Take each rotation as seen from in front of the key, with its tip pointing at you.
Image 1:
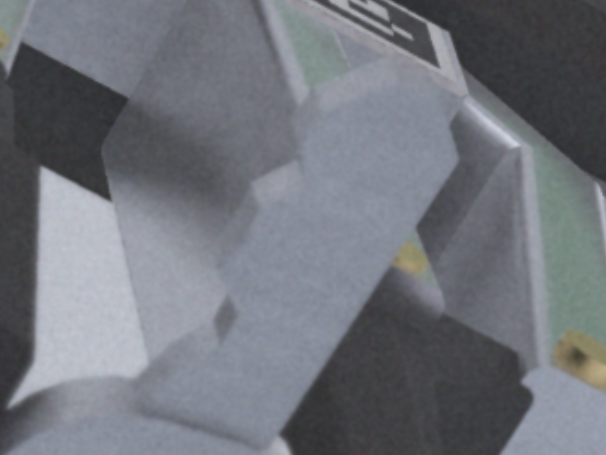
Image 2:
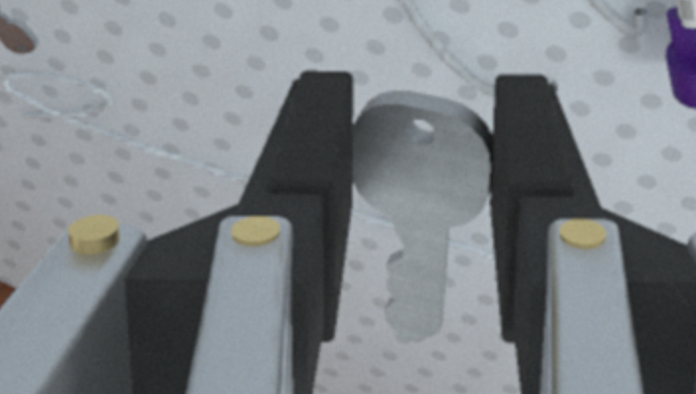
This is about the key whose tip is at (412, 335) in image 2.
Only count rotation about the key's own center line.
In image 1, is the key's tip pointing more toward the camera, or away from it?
Toward
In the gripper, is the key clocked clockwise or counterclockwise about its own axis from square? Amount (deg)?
Counterclockwise, 16 degrees
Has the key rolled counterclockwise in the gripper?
Yes
